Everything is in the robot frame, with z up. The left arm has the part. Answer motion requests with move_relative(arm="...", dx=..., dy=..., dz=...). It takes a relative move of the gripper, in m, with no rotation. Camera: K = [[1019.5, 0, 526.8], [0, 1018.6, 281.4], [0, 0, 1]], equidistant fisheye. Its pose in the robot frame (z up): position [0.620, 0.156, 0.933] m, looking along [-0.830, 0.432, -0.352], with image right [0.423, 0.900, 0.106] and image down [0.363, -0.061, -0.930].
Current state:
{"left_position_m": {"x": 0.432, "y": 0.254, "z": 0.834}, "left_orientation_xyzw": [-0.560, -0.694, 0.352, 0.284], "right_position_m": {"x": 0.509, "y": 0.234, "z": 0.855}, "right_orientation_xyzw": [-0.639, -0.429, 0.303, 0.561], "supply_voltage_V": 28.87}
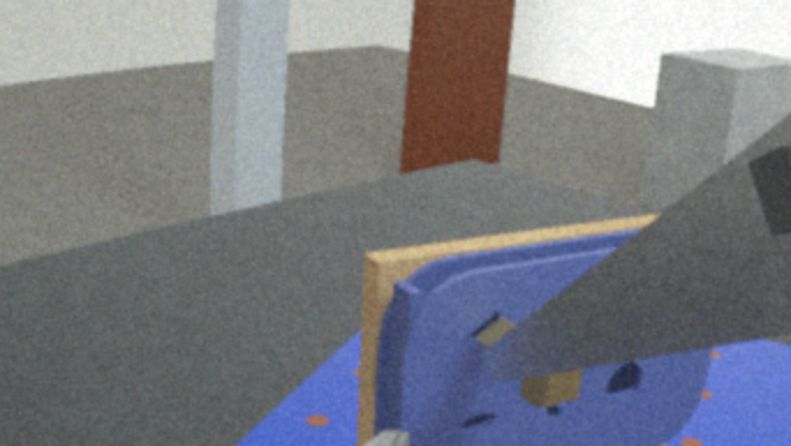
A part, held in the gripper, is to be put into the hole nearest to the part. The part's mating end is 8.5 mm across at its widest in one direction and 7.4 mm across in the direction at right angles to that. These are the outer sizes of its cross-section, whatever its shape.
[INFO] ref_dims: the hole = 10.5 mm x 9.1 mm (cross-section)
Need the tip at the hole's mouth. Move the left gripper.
move_relative(arm="left", dx=-0.002, dy=0.000, dz=0.000)
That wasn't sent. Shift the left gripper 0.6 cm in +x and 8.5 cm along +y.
move_relative(arm="left", dx=0.006, dy=0.085, dz=0.000)
